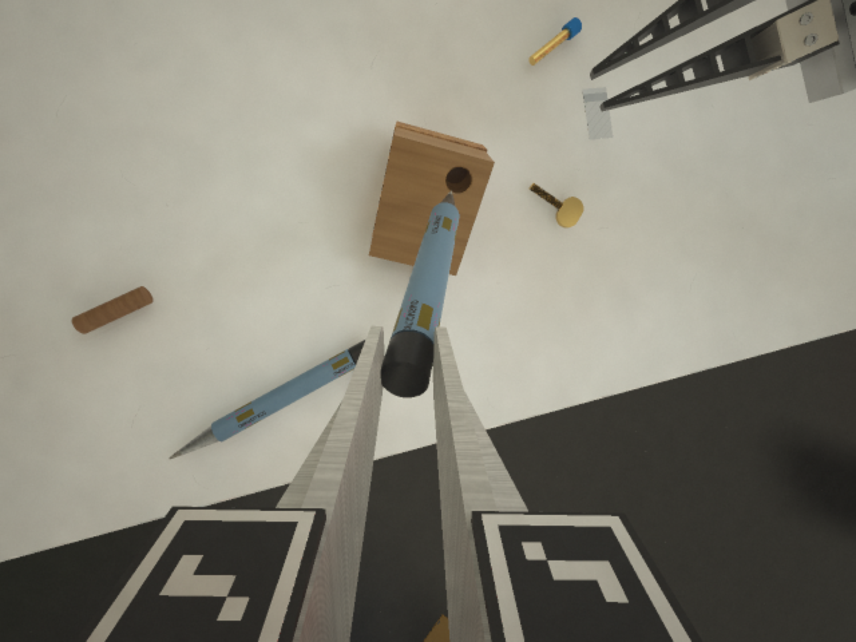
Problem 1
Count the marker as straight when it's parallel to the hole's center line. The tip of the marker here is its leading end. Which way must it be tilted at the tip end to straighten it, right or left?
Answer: left

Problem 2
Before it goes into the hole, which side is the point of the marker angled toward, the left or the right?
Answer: It's angled toward the right.

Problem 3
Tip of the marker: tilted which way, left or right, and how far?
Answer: 9° to the right

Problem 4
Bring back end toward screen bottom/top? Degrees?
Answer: Toward screen top, 6°

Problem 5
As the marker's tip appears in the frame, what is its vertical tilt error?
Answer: Tip tilted up

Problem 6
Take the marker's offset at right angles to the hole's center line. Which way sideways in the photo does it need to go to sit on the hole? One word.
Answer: right

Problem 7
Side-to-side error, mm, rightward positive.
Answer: -4.5 mm

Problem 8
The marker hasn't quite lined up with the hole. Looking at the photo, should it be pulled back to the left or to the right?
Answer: It should be pulled back to the right.

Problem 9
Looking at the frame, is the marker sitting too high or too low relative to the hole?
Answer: Too low

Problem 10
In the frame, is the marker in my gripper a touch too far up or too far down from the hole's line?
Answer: down
